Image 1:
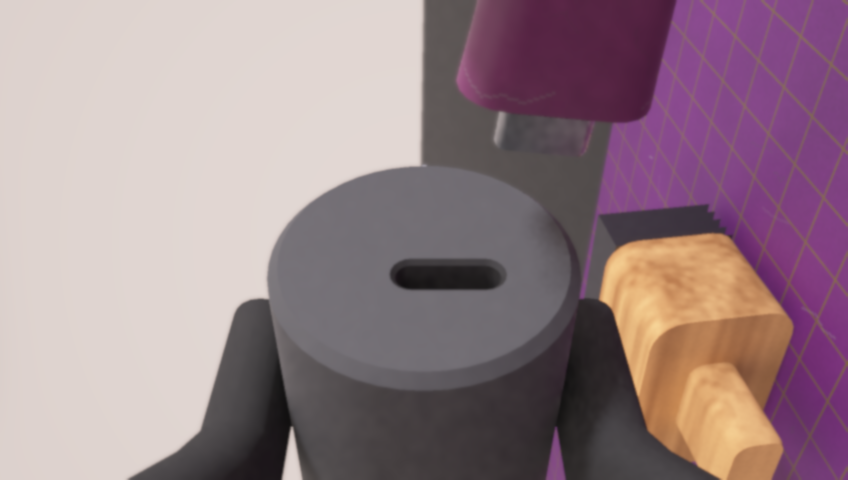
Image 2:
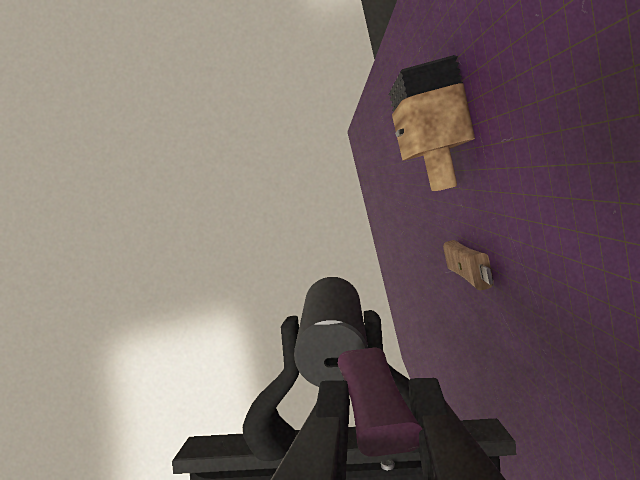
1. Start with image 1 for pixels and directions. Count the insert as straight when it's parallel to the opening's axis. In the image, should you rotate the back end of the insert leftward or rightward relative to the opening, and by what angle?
Leftward, 6°
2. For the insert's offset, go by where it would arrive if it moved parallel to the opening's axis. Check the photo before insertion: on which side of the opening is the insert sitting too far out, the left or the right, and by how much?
The right, 6.6 mm
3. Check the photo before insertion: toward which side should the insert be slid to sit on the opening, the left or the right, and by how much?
The left, 6.6 mm
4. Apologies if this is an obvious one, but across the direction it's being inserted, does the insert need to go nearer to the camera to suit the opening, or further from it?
nearer
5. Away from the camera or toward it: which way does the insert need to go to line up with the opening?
toward
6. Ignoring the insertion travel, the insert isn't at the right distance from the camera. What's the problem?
It's too far from the camera.
